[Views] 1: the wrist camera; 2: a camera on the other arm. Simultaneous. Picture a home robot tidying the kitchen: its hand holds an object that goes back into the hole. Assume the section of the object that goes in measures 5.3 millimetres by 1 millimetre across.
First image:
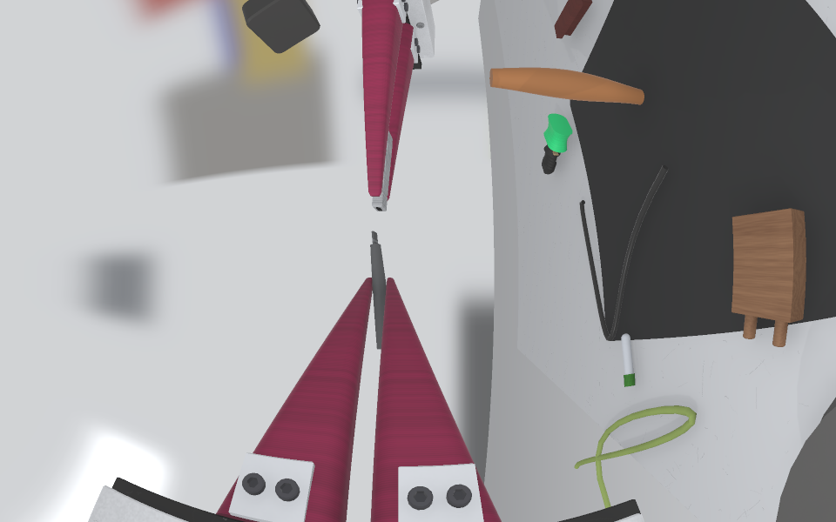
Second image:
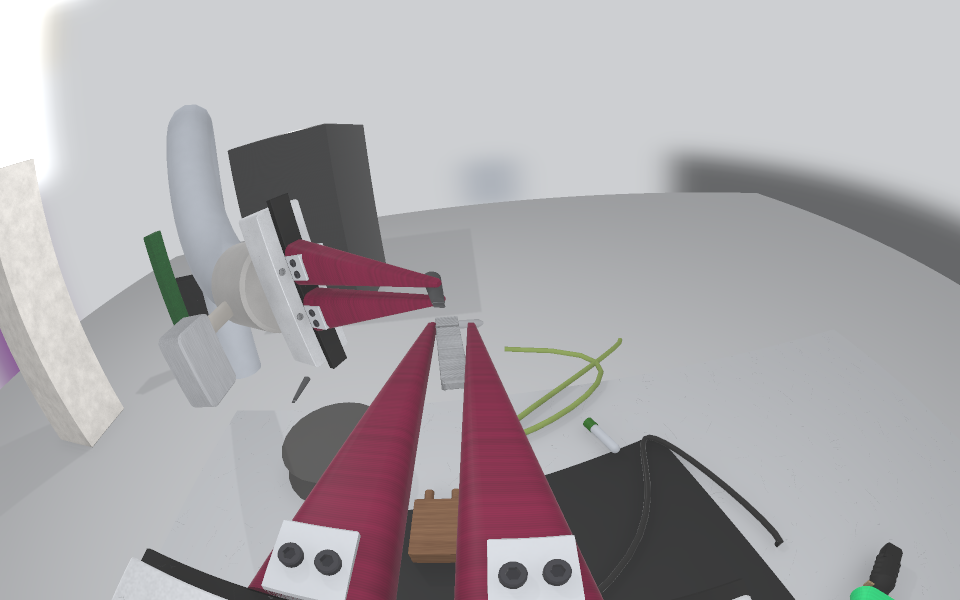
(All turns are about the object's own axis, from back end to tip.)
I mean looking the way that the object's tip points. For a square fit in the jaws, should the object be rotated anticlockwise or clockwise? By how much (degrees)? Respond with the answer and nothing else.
clockwise, 17.1°
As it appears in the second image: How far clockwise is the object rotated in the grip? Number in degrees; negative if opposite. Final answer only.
17.1
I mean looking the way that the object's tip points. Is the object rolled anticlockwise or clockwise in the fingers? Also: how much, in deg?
anticlockwise, 17.1°
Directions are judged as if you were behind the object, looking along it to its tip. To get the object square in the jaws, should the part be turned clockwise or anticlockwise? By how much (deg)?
clockwise, 17.1°
